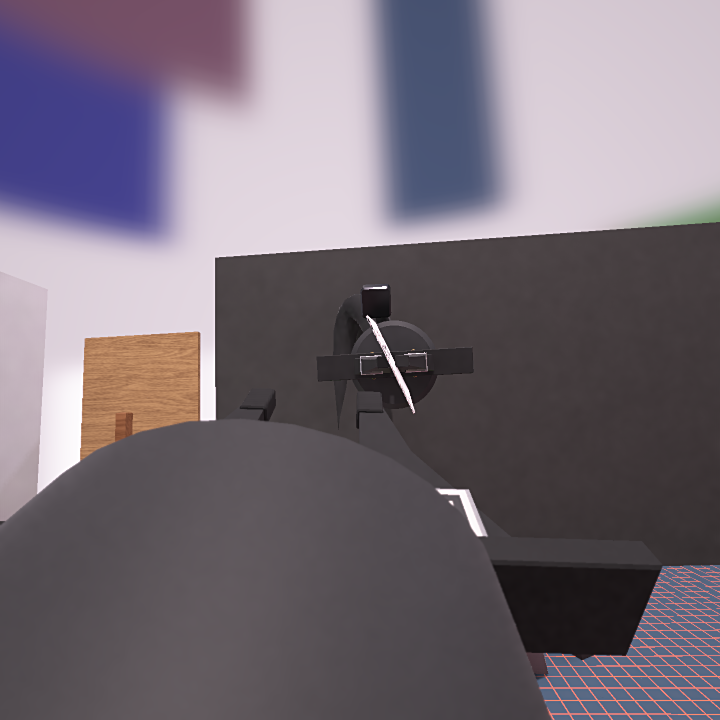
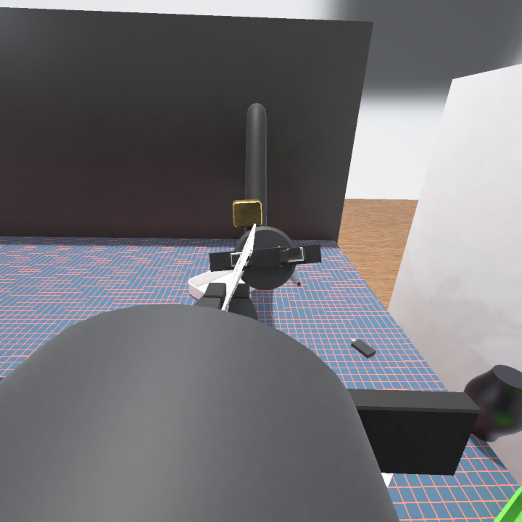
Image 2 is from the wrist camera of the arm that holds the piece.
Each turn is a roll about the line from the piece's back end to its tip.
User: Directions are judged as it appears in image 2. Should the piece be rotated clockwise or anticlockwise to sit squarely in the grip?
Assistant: Anticlockwise
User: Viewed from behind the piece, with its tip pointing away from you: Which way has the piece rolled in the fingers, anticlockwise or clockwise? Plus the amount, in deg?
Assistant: 23 deg clockwise
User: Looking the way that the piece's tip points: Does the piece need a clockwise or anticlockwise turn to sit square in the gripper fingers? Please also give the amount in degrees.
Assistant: 23 deg anticlockwise
